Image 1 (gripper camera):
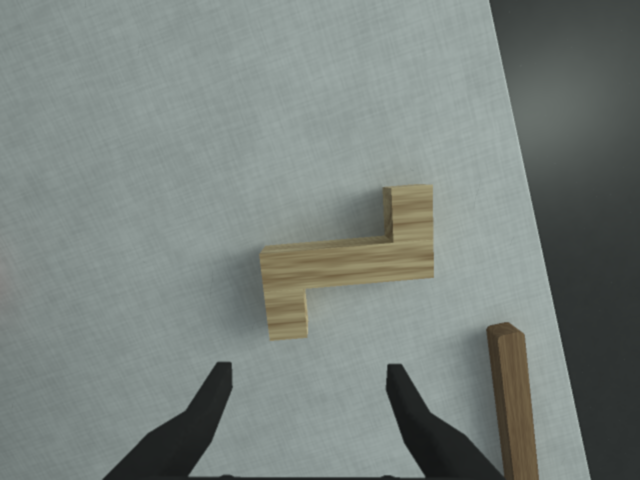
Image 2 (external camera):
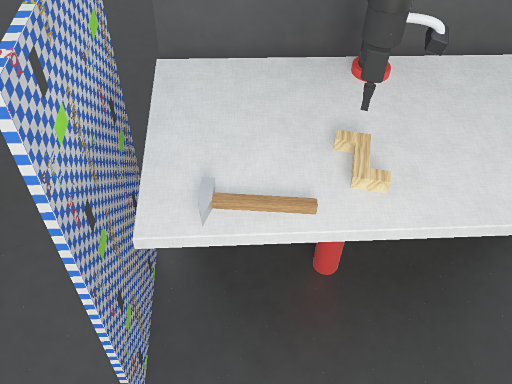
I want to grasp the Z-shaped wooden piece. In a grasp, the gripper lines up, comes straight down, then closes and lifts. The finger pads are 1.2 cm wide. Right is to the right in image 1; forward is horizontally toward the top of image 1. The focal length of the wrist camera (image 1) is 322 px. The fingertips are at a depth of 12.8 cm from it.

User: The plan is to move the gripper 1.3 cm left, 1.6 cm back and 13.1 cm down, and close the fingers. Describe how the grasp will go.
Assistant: It's held firmly, and lifts cleanly.

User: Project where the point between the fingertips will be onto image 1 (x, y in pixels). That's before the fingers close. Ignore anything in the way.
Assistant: (296, 296)

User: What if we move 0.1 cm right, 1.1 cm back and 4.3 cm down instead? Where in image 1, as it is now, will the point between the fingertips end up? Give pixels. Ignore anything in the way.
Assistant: (312, 346)

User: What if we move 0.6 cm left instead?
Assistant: (294, 376)

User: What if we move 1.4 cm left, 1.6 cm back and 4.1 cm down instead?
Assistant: (283, 356)

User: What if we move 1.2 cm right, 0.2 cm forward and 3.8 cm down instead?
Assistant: (333, 327)

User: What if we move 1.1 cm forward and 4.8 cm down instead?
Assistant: (310, 303)

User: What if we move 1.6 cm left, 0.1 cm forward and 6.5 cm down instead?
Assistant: (284, 308)

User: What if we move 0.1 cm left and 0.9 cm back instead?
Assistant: (308, 396)

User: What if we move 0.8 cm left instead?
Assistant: (290, 377)
